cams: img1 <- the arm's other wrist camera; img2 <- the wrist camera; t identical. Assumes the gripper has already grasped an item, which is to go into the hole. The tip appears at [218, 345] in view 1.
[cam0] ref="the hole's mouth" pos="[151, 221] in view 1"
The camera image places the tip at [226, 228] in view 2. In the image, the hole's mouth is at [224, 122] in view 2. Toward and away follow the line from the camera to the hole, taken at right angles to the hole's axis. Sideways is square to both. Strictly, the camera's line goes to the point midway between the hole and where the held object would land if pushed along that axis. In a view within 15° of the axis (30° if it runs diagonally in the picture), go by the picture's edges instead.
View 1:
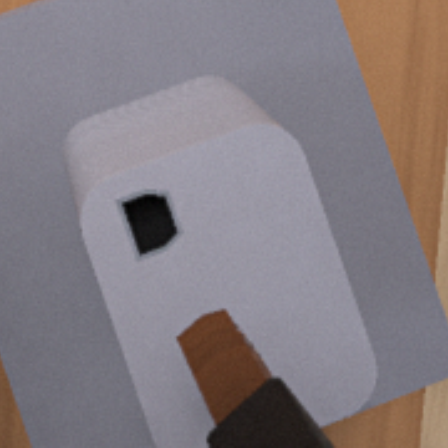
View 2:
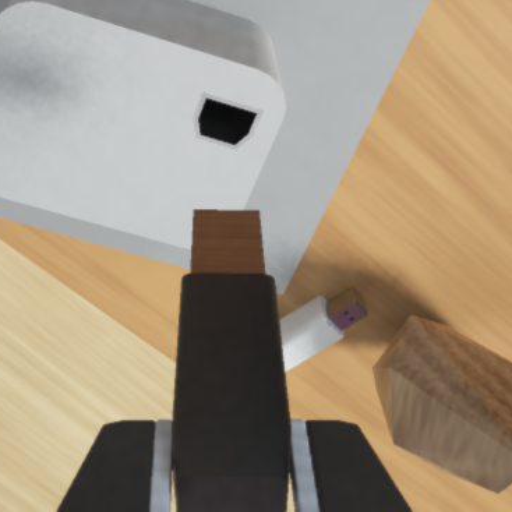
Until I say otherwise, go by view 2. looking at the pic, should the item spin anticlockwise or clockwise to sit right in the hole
clockwise
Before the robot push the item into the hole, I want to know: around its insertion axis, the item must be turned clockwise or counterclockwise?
Clockwise
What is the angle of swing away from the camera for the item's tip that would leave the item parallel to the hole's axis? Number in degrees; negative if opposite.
+2
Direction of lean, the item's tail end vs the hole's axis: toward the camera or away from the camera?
Away
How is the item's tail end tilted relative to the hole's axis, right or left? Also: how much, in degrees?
Left, 1°
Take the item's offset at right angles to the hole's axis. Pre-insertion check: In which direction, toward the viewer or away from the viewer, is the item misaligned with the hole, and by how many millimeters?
Away from the viewer, 1.5 mm
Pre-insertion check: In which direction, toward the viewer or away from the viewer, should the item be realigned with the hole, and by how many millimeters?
Toward the viewer, 1.5 mm
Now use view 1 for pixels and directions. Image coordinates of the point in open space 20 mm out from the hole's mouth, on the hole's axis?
[180, 285]
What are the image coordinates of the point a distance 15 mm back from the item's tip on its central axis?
[263, 430]
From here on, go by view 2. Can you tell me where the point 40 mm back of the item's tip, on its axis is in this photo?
[230, 455]
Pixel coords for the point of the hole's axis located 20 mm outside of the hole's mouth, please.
[226, 173]
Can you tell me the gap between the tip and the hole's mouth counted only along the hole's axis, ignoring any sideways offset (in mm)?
34.8 mm
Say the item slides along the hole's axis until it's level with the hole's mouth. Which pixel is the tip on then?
[222, 128]
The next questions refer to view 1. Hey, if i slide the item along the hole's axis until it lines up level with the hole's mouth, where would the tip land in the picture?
[157, 219]
